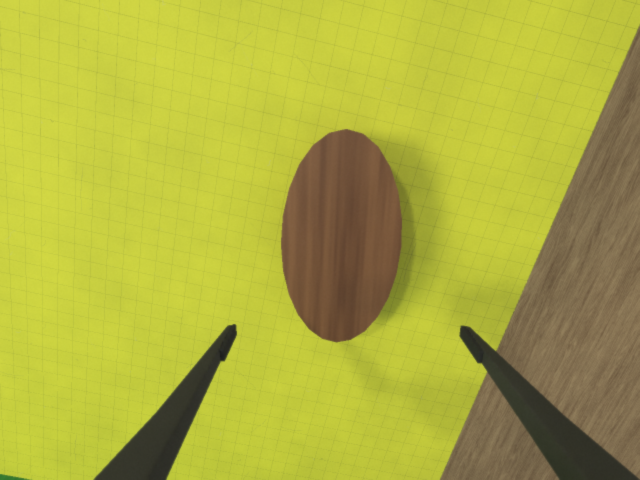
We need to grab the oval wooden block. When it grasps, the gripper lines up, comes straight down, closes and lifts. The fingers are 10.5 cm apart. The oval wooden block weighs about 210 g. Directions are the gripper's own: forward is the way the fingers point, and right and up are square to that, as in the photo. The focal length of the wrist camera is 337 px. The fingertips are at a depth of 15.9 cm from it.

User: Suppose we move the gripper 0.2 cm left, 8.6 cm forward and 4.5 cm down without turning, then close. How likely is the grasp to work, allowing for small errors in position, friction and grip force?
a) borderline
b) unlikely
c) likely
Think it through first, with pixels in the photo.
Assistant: Open fingertips: (267, 320) and (407, 320)
Their height above the table: 1.8 cm
Way in: clear.
The fingers overlap it by 2.4 cm from their tips.
They meet a corner or a slope.
That's too steep for friction to hold.
Answer: b

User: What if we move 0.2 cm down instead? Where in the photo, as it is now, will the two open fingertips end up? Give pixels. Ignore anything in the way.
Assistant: (237, 332) and (459, 333)

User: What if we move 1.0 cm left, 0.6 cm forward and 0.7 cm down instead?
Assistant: (221, 335) and (432, 336)

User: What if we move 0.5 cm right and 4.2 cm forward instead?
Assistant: (263, 291) and (441, 291)

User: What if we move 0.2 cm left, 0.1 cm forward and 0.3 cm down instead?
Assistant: (233, 334) and (454, 335)

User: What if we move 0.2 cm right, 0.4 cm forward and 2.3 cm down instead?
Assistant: (245, 365) and (455, 367)

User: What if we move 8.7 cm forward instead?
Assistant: (267, 264) and (413, 264)

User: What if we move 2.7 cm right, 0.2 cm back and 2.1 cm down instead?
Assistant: (294, 370) and (513, 372)
